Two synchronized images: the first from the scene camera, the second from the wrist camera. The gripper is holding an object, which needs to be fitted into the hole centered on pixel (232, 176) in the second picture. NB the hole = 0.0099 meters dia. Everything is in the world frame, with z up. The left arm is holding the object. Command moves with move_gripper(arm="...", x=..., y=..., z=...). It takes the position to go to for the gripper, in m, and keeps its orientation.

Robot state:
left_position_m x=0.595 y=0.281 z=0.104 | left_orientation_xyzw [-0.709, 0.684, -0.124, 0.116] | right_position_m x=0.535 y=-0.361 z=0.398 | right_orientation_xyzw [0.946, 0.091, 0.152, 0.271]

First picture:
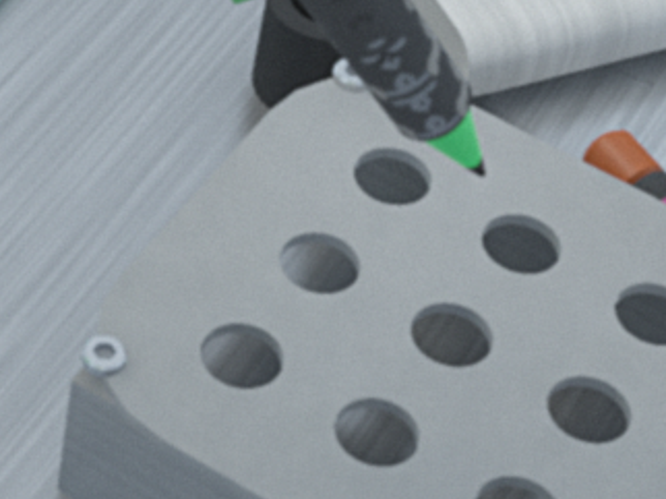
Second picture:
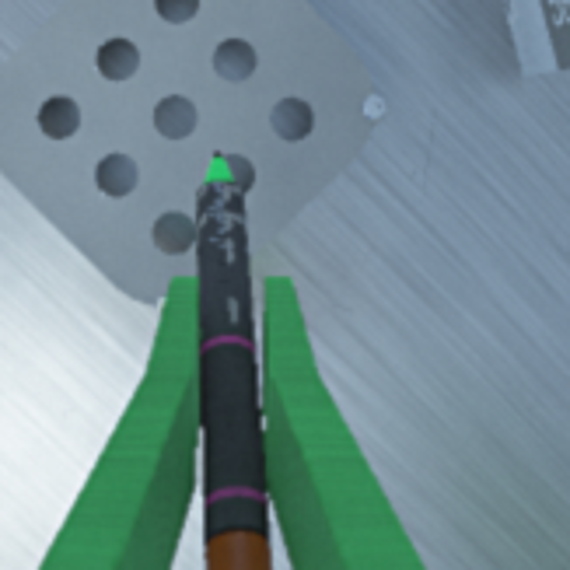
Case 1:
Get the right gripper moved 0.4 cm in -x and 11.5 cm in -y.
move_gripper(arm="right", x=0.531, y=-0.476, z=0.398)
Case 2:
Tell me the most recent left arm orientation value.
[-0.709, 0.684, -0.124, 0.116]
